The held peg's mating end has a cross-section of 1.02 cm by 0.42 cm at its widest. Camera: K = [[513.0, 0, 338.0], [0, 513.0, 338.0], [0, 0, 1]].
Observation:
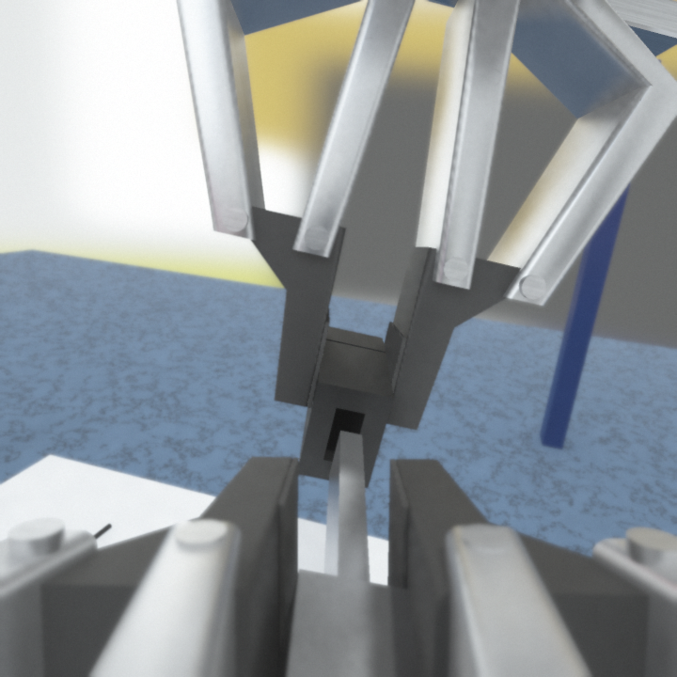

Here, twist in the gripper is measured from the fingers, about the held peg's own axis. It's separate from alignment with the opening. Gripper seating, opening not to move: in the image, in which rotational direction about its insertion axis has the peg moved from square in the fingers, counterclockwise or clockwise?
Clockwise
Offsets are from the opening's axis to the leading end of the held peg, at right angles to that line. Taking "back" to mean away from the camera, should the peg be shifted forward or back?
forward
